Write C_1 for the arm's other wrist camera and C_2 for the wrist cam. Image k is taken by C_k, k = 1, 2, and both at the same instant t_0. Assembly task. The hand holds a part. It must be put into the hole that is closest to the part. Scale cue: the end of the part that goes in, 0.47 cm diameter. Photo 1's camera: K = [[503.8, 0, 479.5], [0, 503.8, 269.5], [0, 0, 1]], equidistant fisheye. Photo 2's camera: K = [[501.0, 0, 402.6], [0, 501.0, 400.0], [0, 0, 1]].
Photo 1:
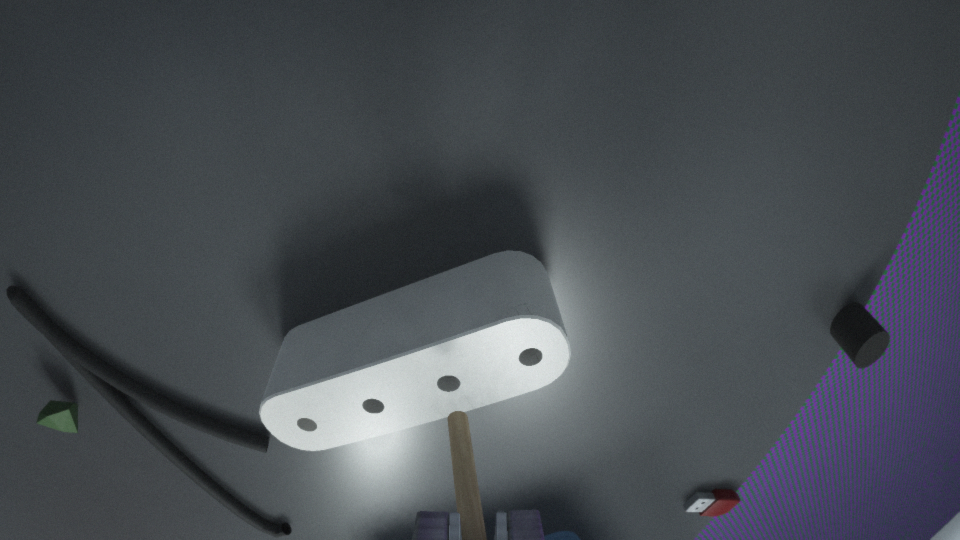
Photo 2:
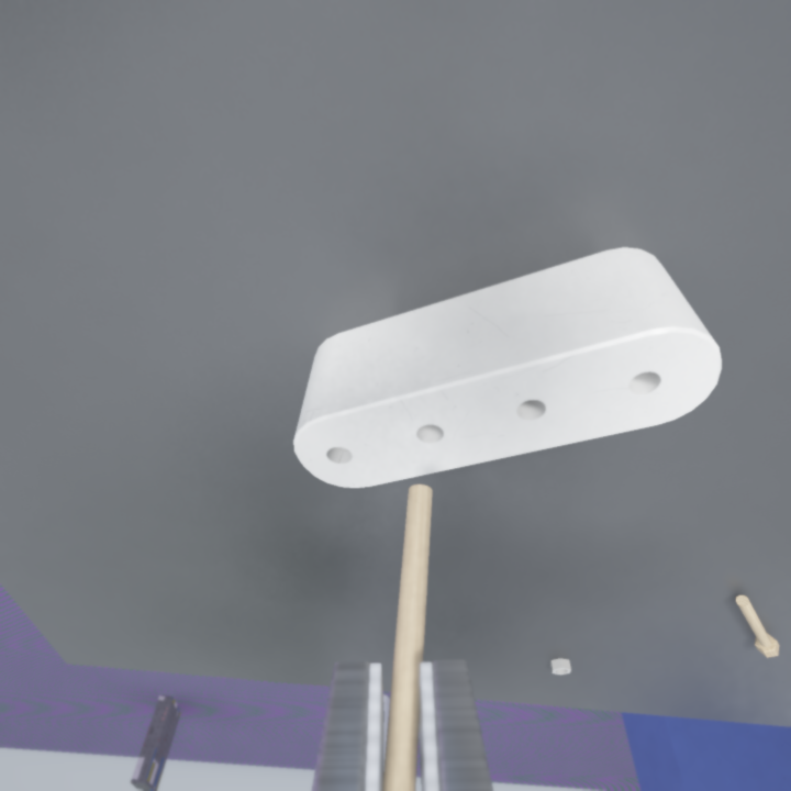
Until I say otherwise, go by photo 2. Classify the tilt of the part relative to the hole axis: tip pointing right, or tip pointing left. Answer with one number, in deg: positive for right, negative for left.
3.6

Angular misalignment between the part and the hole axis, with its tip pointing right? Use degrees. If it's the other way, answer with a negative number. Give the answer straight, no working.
3.6

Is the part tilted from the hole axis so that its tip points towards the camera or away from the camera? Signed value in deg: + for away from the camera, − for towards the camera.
-7.5

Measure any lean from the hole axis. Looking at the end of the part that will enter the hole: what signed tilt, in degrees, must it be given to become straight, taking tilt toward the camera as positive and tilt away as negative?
-7.5°

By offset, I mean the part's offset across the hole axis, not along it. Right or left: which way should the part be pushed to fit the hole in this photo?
It should be pushed to the right.

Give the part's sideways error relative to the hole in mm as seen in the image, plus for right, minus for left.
-2.1 mm

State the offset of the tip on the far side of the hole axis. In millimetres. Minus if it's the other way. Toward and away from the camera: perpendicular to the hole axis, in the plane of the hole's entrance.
1.9

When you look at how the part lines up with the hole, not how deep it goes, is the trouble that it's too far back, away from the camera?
Yes
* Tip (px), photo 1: [457, 418]
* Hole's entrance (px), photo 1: [448, 383]
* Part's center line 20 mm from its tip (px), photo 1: [465, 483]
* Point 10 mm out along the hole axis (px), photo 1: [449, 413]
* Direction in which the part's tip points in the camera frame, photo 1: [-0.12, -0.41, 0.90]
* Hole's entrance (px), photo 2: [430, 434]
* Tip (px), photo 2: [420, 490]
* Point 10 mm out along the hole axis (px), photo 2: [430, 470]
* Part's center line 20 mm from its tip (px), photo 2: [413, 592]
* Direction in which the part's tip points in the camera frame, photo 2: [0.09, -0.78, 0.62]
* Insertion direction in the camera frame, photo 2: [0.03, -0.69, 0.72]
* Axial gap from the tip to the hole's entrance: 13.5 mm
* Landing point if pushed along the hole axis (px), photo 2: [420, 439]
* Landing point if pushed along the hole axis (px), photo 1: [456, 377]

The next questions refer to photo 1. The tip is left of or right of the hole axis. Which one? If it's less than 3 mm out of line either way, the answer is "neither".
neither

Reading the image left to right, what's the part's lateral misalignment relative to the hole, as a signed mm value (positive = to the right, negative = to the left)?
+2.0 mm
